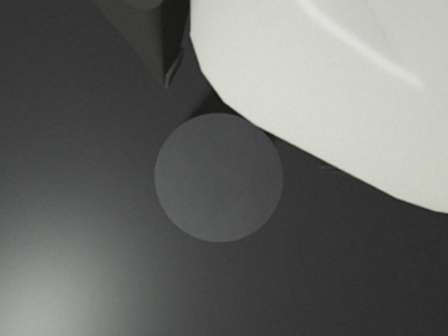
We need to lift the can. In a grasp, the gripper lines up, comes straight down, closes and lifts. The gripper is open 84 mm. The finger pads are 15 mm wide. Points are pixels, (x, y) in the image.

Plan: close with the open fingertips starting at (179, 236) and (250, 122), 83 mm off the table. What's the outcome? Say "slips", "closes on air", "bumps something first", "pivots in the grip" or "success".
success
